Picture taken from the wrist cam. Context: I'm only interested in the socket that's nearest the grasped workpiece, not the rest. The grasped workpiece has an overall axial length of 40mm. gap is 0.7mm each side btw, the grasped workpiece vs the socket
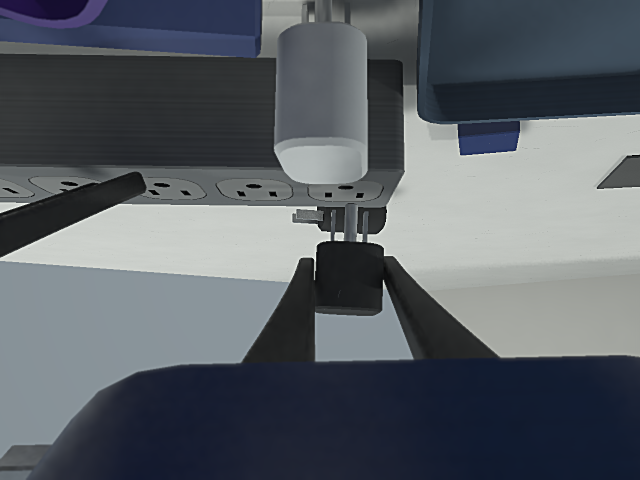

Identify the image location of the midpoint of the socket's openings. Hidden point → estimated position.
(344, 191)

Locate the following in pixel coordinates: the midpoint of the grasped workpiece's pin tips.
(350, 208)

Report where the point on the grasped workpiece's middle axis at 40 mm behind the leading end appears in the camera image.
(346, 312)

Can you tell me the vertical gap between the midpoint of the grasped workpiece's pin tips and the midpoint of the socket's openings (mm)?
7.2 mm

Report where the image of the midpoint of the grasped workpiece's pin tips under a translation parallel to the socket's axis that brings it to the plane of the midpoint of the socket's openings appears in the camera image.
(350, 190)

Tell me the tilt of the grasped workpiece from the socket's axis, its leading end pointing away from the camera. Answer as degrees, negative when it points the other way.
1

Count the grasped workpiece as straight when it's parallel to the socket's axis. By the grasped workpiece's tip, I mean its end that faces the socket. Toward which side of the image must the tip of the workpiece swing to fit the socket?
Left

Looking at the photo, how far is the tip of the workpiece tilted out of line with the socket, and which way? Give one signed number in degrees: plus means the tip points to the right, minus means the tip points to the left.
2°

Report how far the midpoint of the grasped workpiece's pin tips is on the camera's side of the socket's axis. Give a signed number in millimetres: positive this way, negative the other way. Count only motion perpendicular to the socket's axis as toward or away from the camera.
1.9
